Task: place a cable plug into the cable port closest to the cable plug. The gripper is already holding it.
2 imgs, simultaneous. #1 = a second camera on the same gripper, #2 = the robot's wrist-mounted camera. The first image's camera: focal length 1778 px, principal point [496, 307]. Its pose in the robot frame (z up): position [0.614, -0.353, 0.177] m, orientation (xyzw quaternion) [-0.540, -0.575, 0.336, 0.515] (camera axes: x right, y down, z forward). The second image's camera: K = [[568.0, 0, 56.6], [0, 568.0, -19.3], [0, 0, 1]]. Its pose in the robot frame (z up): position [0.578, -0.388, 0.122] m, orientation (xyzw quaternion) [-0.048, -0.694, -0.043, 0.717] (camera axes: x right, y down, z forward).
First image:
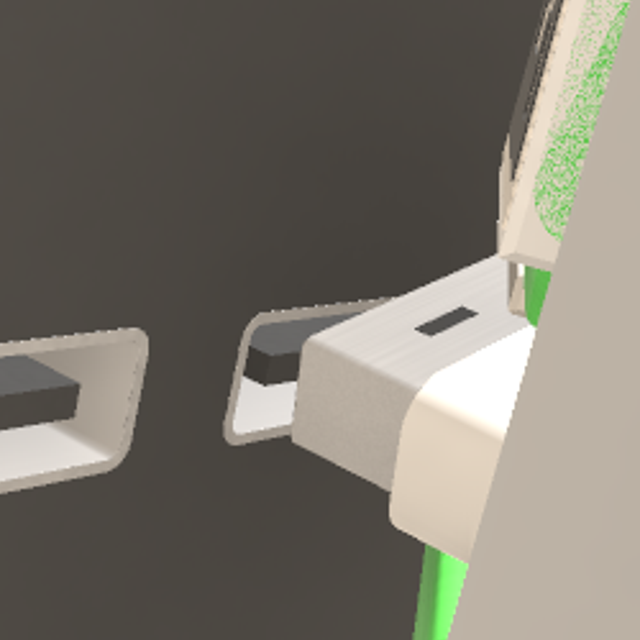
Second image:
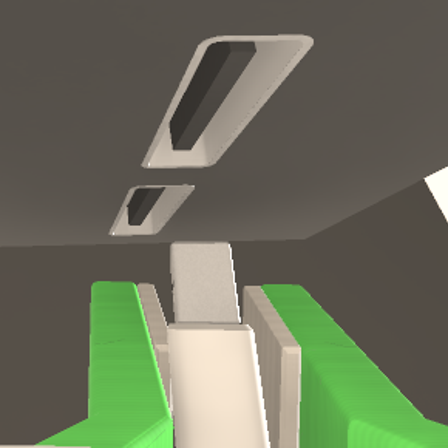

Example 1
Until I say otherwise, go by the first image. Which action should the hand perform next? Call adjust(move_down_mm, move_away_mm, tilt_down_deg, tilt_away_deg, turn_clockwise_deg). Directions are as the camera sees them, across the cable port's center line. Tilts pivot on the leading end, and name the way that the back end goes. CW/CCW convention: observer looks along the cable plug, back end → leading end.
adjust(4.0, 6.8, -1, -4, 11)
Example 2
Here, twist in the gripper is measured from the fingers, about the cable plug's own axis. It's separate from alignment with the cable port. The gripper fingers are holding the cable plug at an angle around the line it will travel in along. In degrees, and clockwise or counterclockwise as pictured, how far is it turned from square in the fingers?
11 degrees, counterclockwise
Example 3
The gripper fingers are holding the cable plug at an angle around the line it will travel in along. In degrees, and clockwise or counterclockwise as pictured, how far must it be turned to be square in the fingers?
11 degrees, clockwise
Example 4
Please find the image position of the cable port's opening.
[395, 355]
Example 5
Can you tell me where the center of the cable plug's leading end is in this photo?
[449, 318]
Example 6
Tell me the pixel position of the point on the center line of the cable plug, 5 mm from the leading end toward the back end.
[509, 345]
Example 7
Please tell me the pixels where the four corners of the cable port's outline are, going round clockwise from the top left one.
[252, 325], [531, 290], [509, 380], [229, 435]
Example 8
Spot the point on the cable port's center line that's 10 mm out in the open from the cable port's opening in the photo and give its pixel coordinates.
[503, 404]
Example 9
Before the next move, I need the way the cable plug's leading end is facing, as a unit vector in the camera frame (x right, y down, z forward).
[-0.82, -0.36, 0.46]
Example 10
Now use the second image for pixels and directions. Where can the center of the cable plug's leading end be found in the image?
[195, 255]
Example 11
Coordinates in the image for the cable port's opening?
[145, 213]
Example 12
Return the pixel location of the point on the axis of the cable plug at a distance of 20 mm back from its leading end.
[212, 421]
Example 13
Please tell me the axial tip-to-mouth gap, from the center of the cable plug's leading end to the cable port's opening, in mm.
7.3 mm
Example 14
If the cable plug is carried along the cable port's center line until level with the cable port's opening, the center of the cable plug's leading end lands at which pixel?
[187, 205]
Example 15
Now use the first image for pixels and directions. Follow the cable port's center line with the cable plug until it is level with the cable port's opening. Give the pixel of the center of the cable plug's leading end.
[368, 283]
